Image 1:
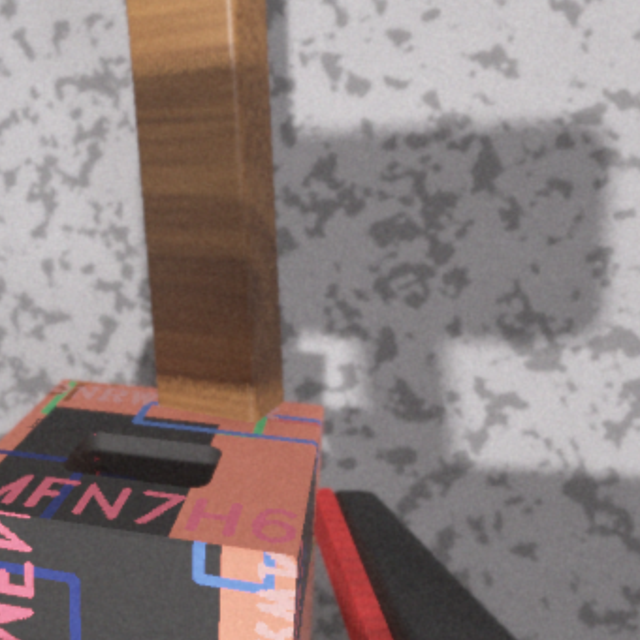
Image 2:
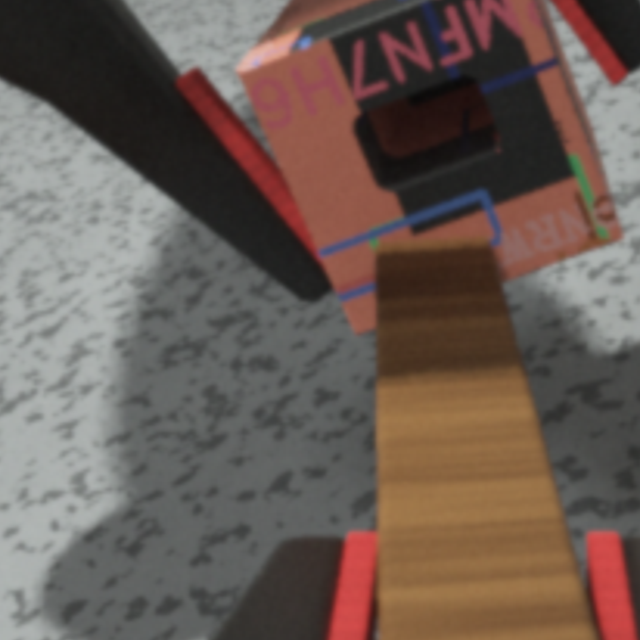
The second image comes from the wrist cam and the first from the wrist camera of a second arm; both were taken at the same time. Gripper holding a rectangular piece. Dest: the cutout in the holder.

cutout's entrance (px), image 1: (143, 458)
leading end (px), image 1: (220, 402)
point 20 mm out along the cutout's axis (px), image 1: (144, 277)
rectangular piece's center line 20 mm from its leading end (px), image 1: (210, 242)
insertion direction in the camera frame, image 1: [0.00, 0.97, 0.24]
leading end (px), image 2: (434, 272)
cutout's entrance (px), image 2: (426, 134)
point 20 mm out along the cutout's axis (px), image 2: (419, 185)
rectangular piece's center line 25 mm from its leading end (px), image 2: (445, 352)
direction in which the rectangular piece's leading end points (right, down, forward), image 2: [-0.08, -0.27, 0.96]
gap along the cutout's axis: 1 mm
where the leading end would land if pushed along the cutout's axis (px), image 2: (434, 269)
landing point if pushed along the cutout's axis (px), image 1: (220, 408)
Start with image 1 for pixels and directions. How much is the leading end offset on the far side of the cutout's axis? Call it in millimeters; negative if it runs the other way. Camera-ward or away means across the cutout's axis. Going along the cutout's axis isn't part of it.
14
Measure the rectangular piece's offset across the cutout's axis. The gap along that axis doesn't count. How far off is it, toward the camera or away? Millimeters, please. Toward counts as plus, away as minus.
-14 mm
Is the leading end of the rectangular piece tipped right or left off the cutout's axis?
right
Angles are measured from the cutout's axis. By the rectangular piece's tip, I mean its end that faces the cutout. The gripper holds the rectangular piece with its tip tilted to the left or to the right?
The tip is tilted to the right.
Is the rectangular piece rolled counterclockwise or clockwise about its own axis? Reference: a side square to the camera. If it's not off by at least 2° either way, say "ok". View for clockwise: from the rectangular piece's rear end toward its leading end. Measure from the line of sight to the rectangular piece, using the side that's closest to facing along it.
clockwise
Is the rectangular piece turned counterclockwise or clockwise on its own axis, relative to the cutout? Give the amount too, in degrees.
19° clockwise
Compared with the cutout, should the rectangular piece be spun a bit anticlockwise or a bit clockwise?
anticlockwise
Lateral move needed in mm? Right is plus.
-9 mm
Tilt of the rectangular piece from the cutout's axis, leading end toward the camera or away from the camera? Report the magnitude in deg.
1° toward
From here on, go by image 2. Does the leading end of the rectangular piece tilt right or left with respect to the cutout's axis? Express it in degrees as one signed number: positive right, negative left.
-4
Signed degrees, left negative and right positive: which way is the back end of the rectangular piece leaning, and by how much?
+4°
